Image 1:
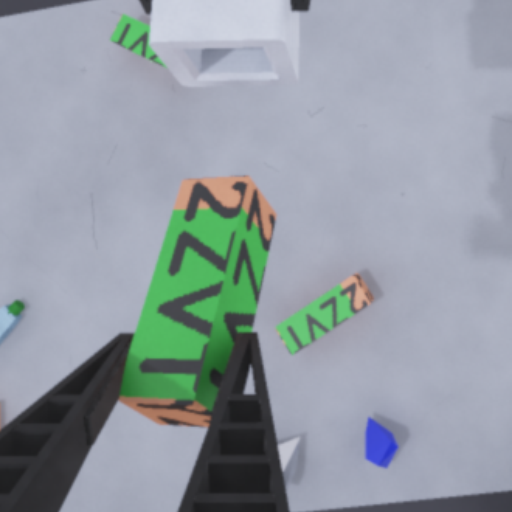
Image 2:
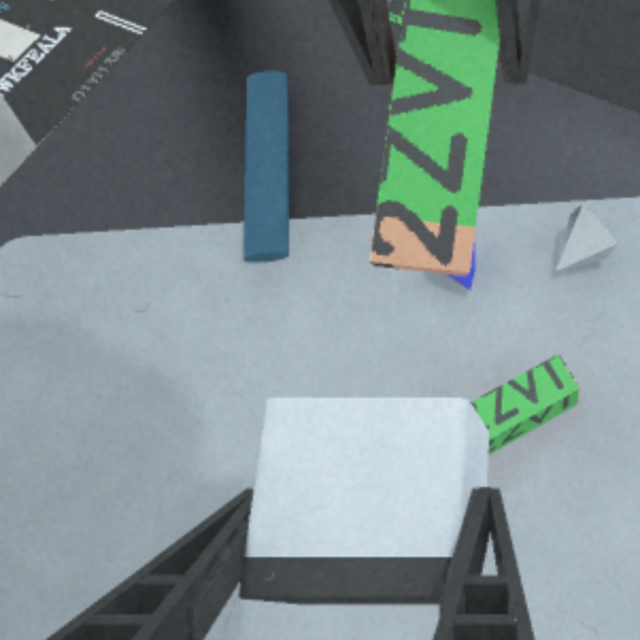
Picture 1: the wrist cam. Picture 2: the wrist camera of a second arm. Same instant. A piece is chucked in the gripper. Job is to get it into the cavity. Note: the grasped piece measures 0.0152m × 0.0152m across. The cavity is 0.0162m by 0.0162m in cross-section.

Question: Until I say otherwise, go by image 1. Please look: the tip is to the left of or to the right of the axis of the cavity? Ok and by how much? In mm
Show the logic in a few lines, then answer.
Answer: Tip at [231, 195], cavity at [229, 65]
Gap along the axis ≈ 25.6 mm
Pushed straight in, it lands at [236, 80]
Its miss has a component of 7.5 px right
Scale that way ≈ 4.73 px/mm
Offset = 7.5 / 4.73 = 1.6 mm
Answer: Right, 1.6 mm
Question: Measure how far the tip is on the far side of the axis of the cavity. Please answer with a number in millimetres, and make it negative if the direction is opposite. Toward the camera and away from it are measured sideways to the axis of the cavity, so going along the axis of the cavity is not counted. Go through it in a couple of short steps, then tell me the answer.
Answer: Image 1: tip at [231, 195], cavity at [229, 65]
Image 2: tip at [417, 269], cavity at [386, 417]
Let g be the gap along the axis, d the offset away from image 1's camera, and s the offset to the right in image 1
s ≈ 1.6 mm
In image 1 it looks 27.3 mm out along the axis: 0.94 g + 0.35 d = 27.3
In image 2 it looks 23.4 mm out along the axis: 0.98 g - 0.17 d - 0.08 s = 23.4
Solving: g = 25.6 mm, d = 9.2 mm
Answer: 9.2
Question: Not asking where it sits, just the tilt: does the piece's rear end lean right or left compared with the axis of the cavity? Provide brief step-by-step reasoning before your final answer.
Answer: Tip at [231, 195]
30 mm back along its center line: [195, 332]
If it were straight, that would be at [225, 343]
The difference has a component of 29.5 px left
At about 5.27 px/mm, that's 29.5 / 5.27 = 5.6 mm
Its rear end leans asin(5.6 / 30) = 11° that way, so its tip points right
Answer: Left
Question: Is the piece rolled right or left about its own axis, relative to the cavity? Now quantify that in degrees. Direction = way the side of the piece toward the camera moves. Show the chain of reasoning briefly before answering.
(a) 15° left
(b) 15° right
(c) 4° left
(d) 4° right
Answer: Across its tip, its midline runs from [202, 196] to [261, 193]
Matched to the cavity, that would run from [199, 191] to [263, 198]
So it's rolled about 15° left
Answer: a
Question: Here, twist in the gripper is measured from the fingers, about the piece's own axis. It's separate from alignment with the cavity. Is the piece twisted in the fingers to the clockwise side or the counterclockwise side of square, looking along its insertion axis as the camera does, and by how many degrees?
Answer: the counterclockwise side, 16 degrees
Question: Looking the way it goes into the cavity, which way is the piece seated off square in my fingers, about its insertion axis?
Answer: Counterclockwise
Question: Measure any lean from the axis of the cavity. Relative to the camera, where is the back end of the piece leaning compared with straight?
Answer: Toward the camera
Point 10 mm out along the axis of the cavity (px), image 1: [227, 111]
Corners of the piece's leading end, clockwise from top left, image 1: [187, 178], [248, 175], [273, 210], [215, 212]
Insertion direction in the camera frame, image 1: [-0.01, -0.96, 0.27]
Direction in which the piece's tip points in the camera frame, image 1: [0.12, -0.80, 0.58]
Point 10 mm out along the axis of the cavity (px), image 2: [393, 348]
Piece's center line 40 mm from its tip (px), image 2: [449, 26]
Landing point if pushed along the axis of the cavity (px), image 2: [403, 430]
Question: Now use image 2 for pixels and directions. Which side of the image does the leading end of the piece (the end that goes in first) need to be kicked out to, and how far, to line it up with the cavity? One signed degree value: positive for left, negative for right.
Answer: -2°
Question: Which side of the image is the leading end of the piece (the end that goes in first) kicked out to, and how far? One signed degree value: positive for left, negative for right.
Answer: 2°
